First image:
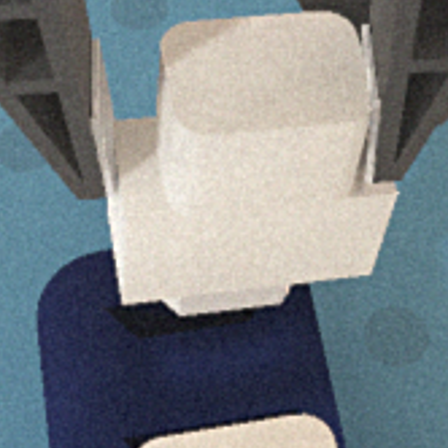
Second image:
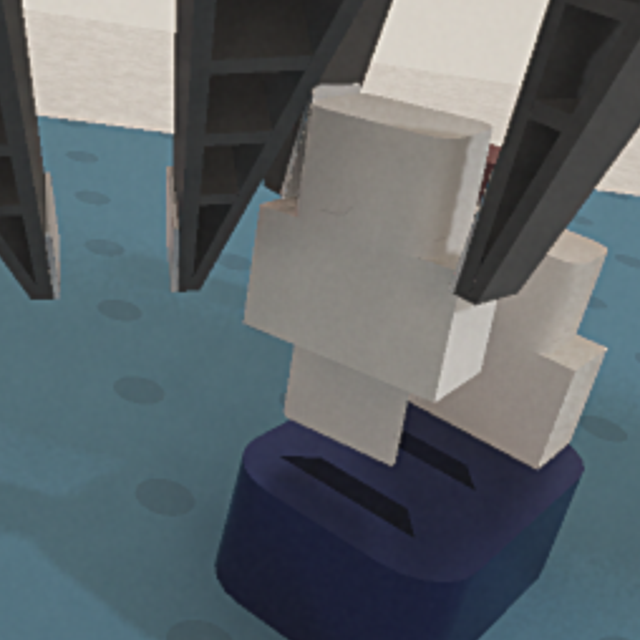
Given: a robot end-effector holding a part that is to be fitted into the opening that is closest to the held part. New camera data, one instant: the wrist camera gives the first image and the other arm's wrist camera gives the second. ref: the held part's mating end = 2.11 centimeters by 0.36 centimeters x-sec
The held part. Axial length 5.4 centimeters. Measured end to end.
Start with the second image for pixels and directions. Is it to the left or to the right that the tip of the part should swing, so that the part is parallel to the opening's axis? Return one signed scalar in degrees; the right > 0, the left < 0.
-5
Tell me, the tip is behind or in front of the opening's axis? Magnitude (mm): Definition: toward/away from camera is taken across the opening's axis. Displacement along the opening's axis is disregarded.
Behind, 4.0 mm
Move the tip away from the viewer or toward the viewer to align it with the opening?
Toward
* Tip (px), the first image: (228, 299)
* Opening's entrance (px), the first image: (191, 312)
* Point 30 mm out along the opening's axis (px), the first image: (185, 210)
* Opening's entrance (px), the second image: (353, 488)
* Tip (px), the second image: (342, 437)
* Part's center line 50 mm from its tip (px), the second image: (396, 140)
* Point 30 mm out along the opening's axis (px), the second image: (404, 326)
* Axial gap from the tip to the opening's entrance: 6.2 mm
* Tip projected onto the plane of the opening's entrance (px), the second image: (332, 468)
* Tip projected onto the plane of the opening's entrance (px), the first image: (228, 318)
